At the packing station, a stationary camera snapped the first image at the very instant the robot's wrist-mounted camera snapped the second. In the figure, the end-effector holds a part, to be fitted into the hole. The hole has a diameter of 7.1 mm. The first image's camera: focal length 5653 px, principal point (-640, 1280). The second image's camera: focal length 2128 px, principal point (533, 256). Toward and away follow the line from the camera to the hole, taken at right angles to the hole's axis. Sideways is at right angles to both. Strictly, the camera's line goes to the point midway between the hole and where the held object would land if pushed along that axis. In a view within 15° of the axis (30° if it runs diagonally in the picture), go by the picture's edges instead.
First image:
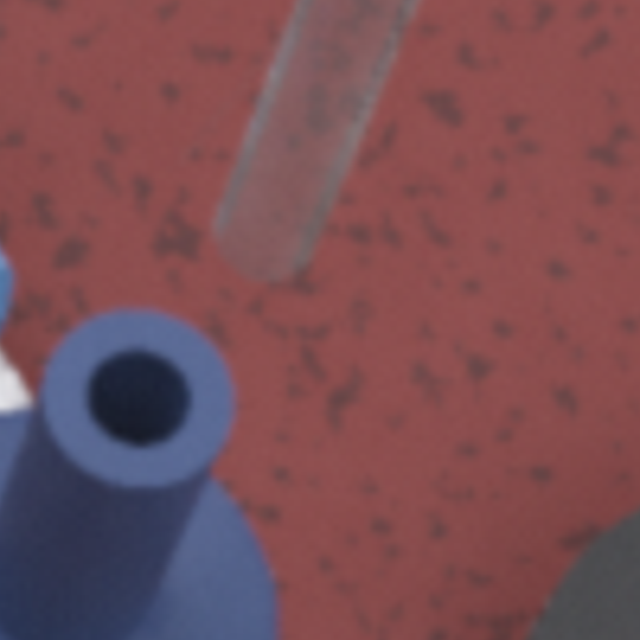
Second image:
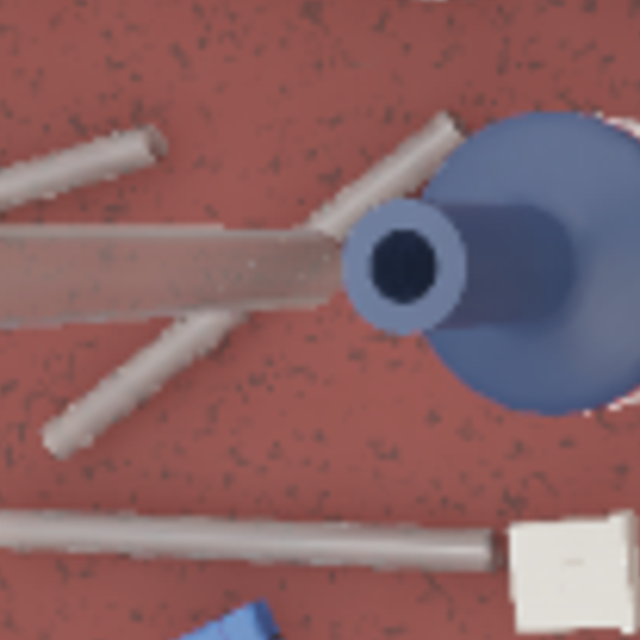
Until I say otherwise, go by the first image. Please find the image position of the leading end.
(264, 234)
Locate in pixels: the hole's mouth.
(138, 398)
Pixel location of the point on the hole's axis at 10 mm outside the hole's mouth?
(164, 334)
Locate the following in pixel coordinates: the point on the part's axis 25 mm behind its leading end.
(340, 44)
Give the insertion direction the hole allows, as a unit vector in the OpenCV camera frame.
[-0.03, 0.26, 0.96]
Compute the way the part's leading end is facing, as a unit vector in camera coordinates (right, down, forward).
[-0.02, 0.26, 0.97]
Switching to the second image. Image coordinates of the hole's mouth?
(403, 266)
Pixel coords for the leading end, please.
(309, 267)
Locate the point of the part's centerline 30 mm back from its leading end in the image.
(109, 274)
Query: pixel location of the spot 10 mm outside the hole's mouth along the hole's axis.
(358, 267)
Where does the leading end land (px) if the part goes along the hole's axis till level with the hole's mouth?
(437, 264)
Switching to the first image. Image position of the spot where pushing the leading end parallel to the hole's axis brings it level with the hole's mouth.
(189, 411)
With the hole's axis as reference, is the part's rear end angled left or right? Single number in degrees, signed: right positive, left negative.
-1
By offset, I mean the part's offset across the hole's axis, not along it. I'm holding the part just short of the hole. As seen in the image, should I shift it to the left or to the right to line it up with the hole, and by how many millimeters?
To the left, 3 mm
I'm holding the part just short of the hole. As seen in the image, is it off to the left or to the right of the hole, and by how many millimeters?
To the right, 3 mm
